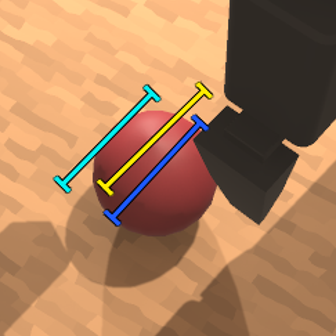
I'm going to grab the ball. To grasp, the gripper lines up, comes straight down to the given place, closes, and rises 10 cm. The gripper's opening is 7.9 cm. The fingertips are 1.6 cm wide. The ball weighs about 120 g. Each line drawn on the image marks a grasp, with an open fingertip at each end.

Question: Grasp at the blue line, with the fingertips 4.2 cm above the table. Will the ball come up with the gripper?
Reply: Yes.
